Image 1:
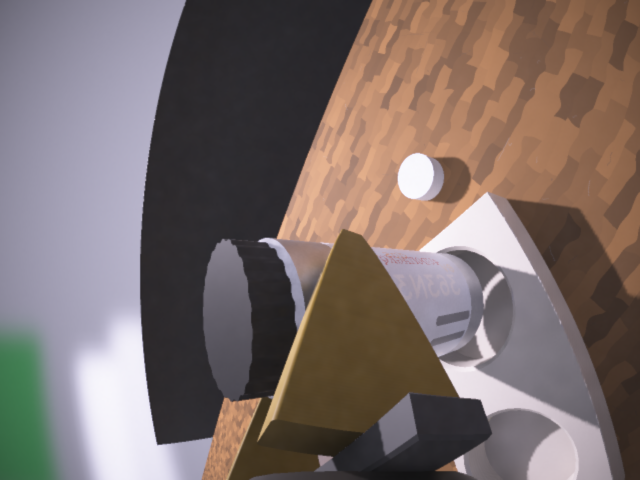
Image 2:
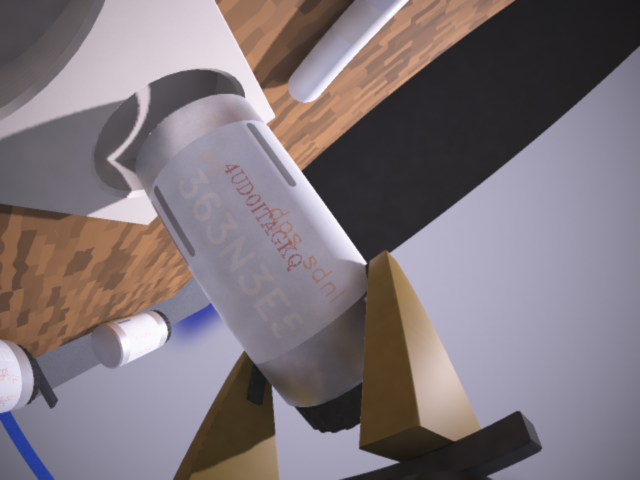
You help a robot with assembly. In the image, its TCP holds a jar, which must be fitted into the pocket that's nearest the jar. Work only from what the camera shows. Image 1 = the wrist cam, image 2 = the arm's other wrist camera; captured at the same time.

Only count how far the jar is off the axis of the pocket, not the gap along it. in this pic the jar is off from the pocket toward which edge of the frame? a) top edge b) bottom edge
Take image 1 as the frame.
a
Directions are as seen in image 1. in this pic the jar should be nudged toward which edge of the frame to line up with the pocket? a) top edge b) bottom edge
b
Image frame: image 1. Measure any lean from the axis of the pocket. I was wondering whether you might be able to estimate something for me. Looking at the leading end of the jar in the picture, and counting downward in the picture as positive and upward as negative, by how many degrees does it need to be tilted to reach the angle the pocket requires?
-2°
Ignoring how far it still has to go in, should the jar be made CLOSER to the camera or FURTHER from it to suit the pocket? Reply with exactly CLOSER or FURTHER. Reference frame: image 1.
CLOSER
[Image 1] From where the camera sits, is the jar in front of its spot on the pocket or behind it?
behind
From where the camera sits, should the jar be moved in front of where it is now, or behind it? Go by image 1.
in front
